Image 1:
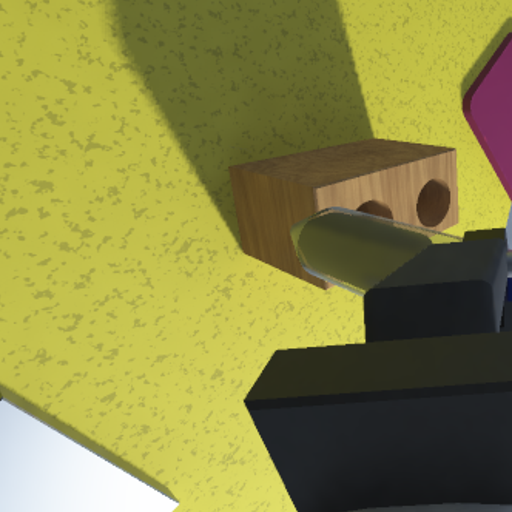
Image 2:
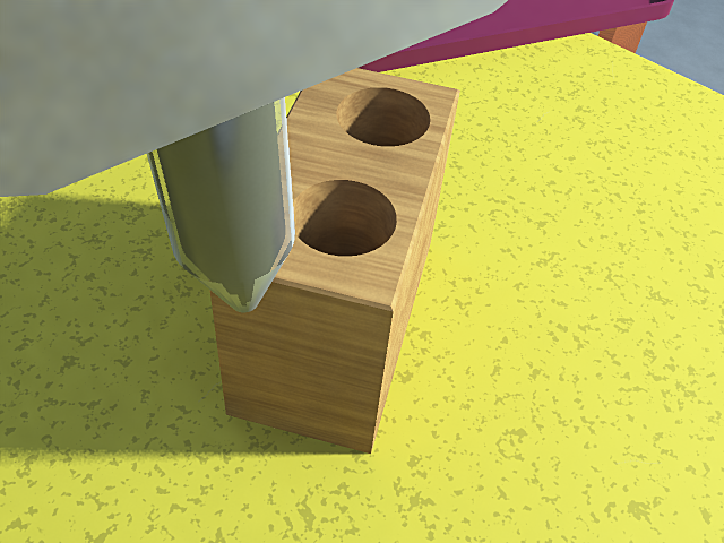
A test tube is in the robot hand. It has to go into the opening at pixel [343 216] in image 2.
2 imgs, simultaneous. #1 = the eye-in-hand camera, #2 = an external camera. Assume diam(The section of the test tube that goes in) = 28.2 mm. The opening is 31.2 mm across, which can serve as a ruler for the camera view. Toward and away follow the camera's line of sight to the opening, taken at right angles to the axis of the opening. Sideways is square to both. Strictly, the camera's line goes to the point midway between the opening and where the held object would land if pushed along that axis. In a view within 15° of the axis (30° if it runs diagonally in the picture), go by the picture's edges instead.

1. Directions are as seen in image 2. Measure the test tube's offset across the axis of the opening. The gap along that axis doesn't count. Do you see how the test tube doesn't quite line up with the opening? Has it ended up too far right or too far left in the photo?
It's ended up too far left.

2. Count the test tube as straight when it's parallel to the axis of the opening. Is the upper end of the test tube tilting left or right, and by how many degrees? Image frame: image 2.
Left, 2.9 degrees

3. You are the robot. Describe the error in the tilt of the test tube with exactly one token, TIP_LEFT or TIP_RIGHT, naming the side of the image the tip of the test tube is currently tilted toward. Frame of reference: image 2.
TIP_RIGHT

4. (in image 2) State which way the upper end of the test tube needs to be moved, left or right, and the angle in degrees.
Right, 2.9 degrees

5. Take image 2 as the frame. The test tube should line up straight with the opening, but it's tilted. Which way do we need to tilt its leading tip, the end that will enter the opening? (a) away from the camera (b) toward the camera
b

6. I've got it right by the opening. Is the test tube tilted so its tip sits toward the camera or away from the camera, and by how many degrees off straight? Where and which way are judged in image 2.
Tip away from the camera, 1.7°

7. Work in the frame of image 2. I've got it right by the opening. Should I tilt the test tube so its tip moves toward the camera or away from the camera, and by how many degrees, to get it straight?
Tip toward the camera, 1.7°

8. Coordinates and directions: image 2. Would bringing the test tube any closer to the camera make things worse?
Yes

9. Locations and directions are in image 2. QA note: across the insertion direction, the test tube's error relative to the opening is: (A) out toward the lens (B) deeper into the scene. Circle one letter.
A

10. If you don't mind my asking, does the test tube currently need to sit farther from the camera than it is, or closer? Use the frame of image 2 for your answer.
farther
